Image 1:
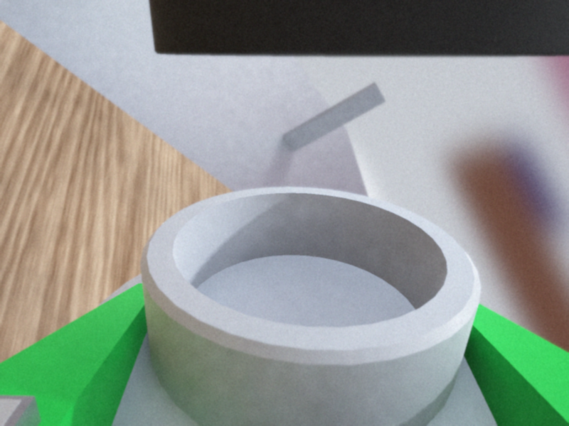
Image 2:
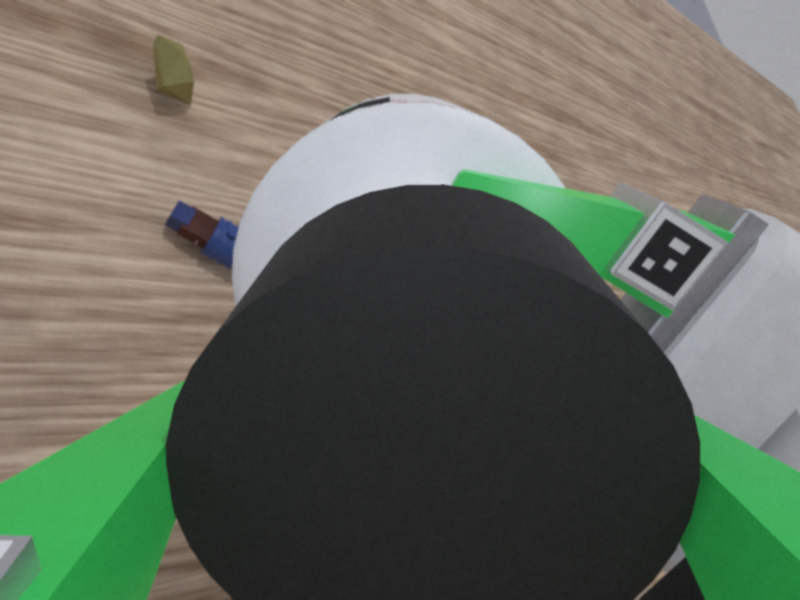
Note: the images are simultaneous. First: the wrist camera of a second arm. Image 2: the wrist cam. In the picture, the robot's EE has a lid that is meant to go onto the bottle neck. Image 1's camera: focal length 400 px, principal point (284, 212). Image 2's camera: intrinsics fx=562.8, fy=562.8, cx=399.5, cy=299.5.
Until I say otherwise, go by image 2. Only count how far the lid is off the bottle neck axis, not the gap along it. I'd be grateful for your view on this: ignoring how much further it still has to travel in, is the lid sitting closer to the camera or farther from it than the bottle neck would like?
closer
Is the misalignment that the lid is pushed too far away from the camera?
No
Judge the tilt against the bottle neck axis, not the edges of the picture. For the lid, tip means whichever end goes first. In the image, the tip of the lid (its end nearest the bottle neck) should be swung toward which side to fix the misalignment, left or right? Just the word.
left
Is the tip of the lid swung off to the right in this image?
Yes.
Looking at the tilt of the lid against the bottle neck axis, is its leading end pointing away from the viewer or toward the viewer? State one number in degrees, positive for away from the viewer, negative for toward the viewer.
-1
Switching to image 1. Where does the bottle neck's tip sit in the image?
(308, 240)
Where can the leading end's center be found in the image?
(361, 53)
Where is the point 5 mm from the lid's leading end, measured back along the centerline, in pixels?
(364, 14)
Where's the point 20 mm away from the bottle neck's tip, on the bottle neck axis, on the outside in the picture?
(318, 118)
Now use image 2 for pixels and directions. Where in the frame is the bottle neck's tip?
(414, 327)
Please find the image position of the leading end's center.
(425, 369)
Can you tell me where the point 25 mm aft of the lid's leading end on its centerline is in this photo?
(428, 483)
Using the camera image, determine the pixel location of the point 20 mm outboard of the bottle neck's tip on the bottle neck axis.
(418, 376)
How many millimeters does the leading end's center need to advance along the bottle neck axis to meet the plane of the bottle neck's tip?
29.1 mm
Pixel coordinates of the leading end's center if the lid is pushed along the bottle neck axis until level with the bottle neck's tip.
(416, 299)
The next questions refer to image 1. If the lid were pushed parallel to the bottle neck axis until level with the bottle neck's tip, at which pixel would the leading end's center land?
(340, 233)
